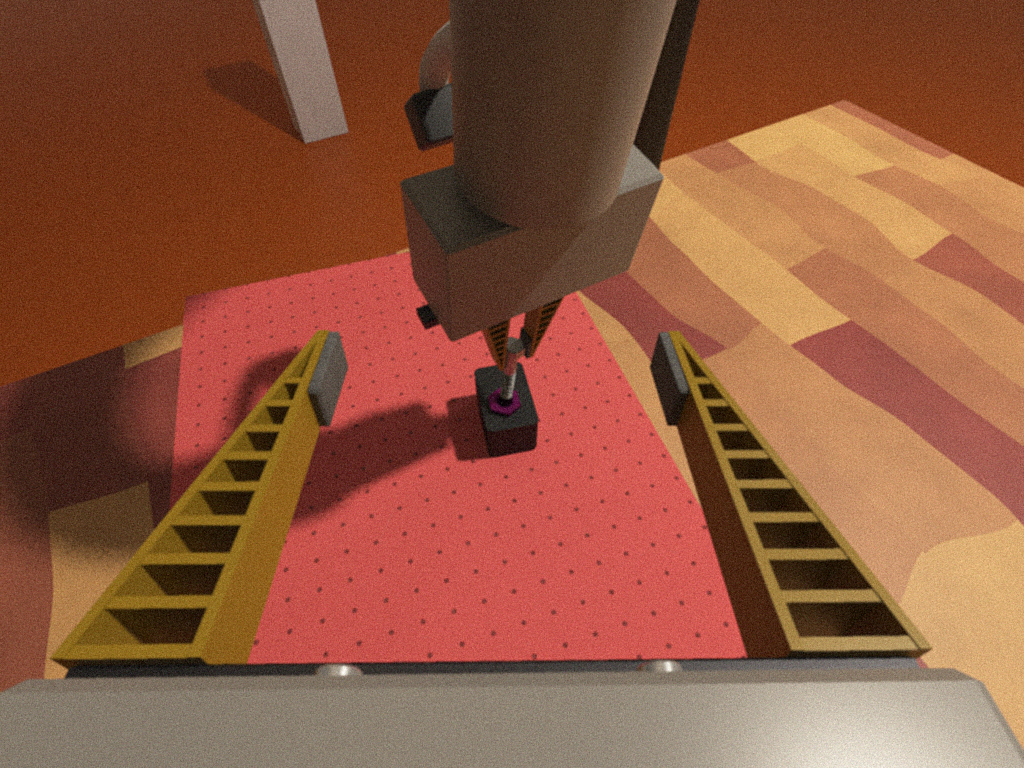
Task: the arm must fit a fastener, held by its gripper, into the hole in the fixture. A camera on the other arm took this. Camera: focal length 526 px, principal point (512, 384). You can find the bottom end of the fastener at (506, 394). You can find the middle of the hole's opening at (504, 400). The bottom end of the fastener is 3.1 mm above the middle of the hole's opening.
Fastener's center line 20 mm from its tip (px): (508, 374)
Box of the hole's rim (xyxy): [497, 394, 511, 405]
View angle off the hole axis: 36°
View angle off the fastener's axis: 38°
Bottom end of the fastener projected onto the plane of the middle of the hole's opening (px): (506, 397)
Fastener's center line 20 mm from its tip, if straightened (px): (505, 375)
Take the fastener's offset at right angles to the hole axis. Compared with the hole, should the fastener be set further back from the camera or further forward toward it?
Further forward
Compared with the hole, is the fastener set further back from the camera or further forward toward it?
Further back
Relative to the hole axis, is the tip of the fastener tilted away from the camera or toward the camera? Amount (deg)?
1° toward
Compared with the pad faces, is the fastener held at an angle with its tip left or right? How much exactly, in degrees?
6° left
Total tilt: 6°
